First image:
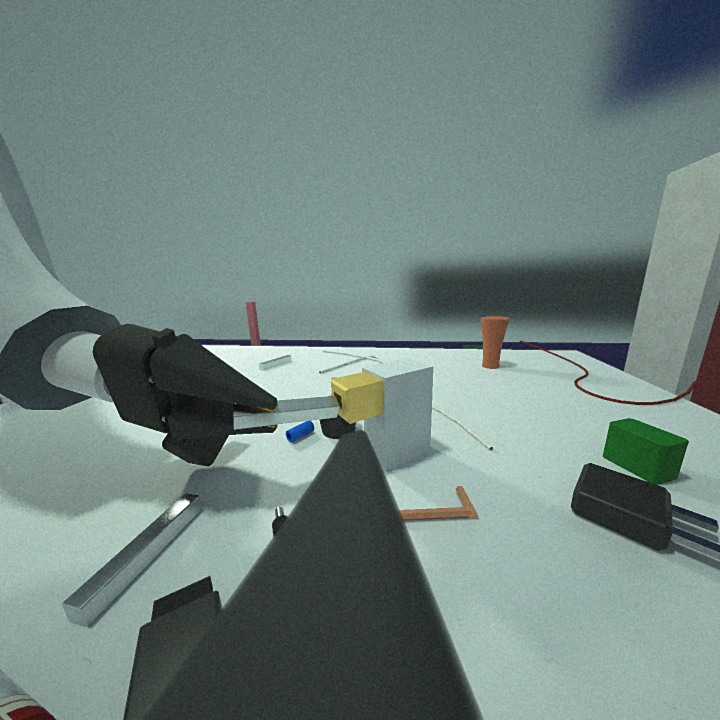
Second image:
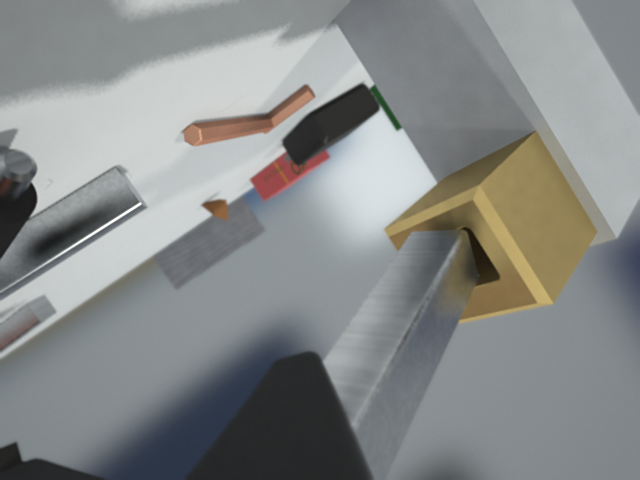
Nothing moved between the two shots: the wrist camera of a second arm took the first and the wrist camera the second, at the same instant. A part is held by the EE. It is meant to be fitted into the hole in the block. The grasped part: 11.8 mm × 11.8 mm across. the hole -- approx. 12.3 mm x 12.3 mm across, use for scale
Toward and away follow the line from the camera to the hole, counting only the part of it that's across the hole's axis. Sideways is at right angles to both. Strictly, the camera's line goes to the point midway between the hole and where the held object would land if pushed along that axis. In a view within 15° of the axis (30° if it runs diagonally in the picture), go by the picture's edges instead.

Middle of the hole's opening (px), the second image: [459, 261]
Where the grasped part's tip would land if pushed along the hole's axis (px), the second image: [449, 250]
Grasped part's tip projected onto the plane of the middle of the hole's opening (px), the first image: [338, 405]
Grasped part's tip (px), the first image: [335, 406]
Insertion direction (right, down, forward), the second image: [0.63, -0.48, 0.62]
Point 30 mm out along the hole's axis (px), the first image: [298, 412]

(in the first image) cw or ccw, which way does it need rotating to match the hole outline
ccw
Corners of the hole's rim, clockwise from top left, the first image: [333, 391], [341, 396], [342, 412], [334, 406]
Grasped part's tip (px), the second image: [444, 256]
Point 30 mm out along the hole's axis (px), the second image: [376, 353]
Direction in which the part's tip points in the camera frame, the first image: [0.90, -0.02, 0.43]
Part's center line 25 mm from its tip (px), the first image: [301, 409]
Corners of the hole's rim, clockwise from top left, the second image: [421, 244], [467, 225], [501, 279], [452, 293]
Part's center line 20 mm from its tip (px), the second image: [406, 322]
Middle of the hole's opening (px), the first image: [337, 401]

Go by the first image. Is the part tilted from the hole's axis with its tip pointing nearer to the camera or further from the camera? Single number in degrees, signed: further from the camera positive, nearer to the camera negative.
-2

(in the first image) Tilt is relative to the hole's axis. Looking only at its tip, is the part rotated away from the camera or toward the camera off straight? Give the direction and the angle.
Toward the camera, 2°

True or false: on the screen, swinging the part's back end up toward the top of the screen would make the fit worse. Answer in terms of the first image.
True

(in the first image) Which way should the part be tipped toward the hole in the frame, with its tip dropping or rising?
rising

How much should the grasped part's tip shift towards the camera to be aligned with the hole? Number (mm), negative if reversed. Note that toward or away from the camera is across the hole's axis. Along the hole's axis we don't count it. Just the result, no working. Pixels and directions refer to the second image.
0

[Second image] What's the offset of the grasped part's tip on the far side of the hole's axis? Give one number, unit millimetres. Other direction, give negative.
0
